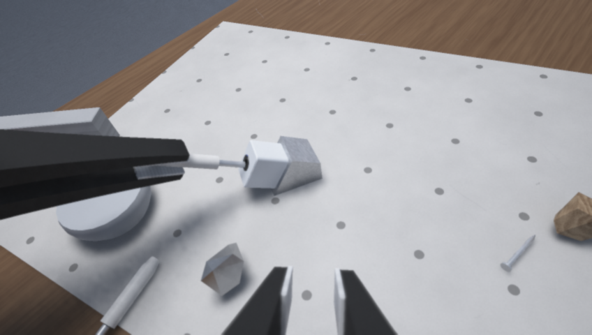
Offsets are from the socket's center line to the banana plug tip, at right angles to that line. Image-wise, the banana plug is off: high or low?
Low
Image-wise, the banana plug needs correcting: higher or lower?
Higher
